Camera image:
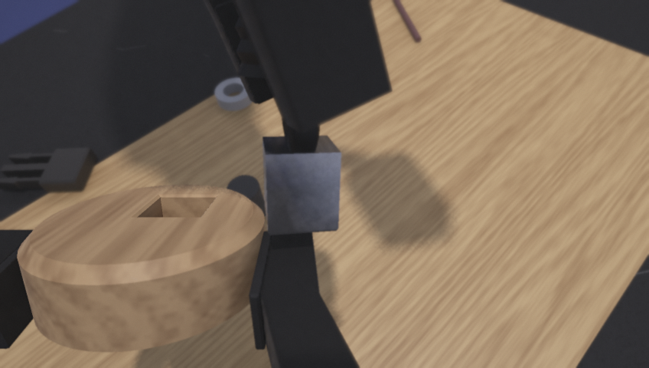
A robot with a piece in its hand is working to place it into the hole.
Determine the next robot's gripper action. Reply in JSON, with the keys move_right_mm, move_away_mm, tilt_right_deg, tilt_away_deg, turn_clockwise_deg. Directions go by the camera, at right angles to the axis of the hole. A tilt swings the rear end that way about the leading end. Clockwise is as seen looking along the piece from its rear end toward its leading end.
{"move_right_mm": -26.3, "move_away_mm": 16.6, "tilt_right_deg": -1, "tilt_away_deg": 3, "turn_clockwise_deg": 11}

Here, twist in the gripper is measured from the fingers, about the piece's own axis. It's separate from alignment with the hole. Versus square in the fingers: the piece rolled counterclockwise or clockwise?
clockwise

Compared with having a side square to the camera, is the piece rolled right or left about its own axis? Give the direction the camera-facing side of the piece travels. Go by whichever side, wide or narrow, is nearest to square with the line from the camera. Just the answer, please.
right
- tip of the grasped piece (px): [299, 218]
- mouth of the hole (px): [178, 204]
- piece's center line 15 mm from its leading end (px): [299, 150]
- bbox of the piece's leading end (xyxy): [266, 205, 336, 235]
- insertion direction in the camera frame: [0.00, 0.95, 0.32]
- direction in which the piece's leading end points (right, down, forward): [-0.02, 0.94, 0.35]

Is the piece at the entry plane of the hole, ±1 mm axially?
yes
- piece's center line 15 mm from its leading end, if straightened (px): [297, 150]
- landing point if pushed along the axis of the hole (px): [299, 221]
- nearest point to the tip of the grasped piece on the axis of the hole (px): [178, 202]
